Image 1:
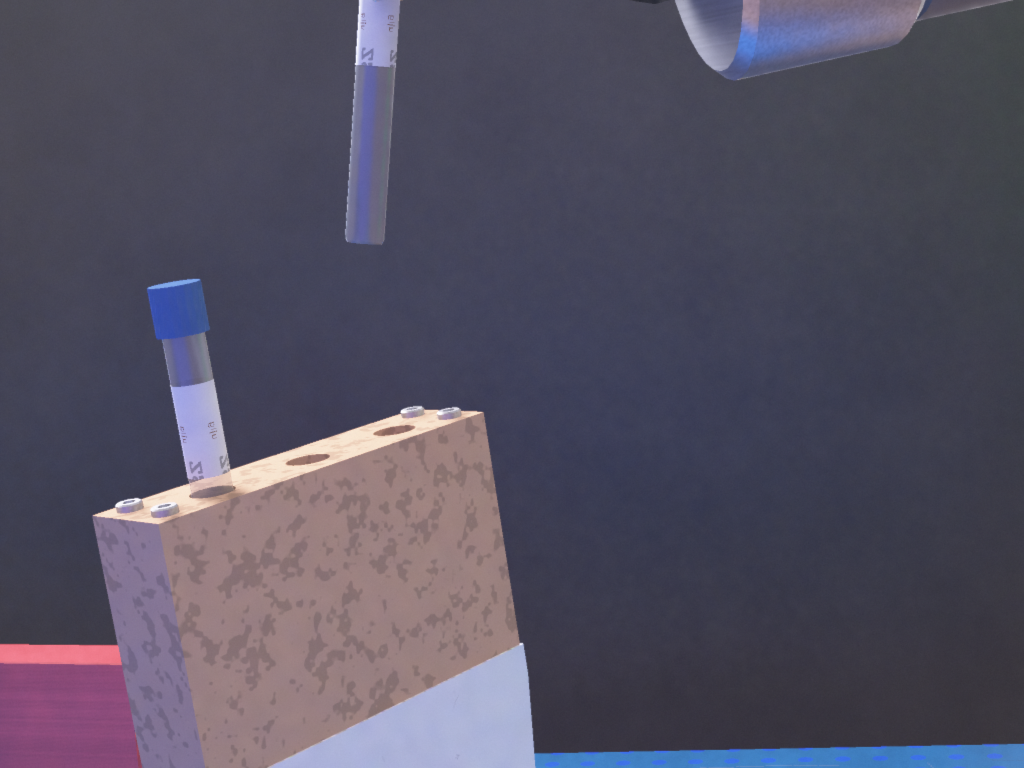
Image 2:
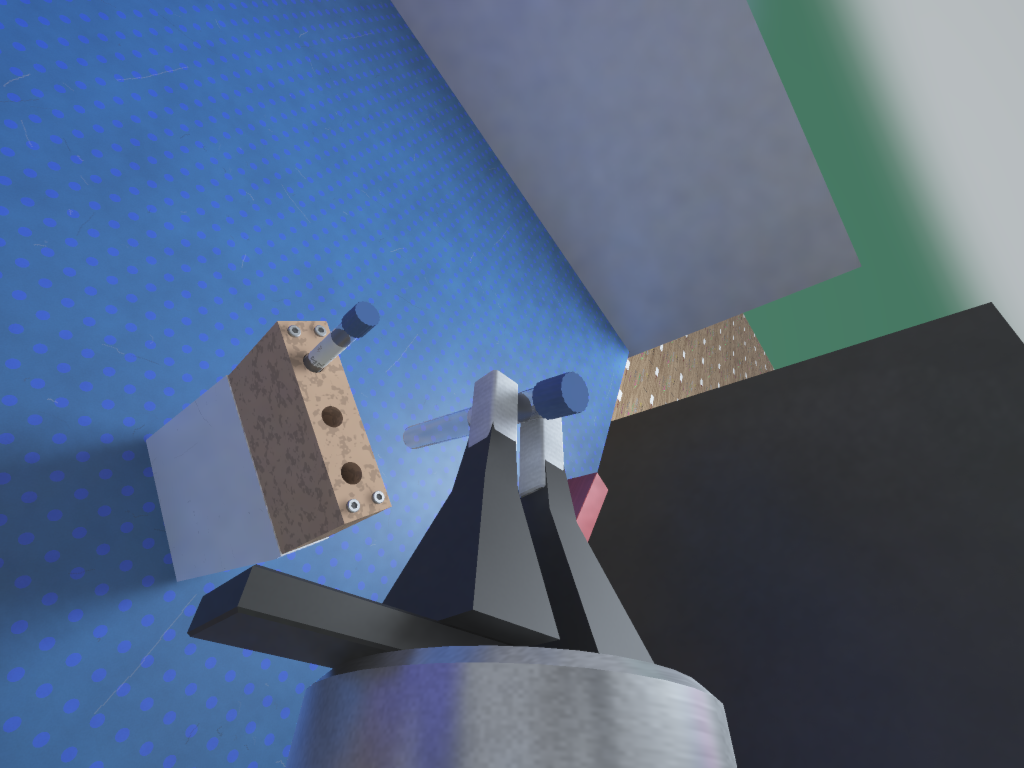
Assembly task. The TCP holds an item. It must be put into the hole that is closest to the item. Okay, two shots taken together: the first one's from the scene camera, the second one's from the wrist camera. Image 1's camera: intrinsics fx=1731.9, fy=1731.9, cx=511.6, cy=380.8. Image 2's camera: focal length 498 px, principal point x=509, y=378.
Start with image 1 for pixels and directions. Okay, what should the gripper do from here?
Tilt the item's rear end 13° left, pivoting on its tip. Then slide it straight in.
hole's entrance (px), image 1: x=394, y=430
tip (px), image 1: x=364, y=242
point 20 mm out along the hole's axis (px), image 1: x=380, y=343
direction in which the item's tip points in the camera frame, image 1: [-0.07, 0.99, 0.14]
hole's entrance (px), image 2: x=351, y=473
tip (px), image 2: x=412, y=437
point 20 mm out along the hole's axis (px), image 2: x=378, y=457
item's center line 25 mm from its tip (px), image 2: x=452, y=426
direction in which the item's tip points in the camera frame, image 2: [-0.67, 0.23, 0.70]
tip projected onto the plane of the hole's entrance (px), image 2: x=351, y=473
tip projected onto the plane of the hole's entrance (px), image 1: x=395, y=430
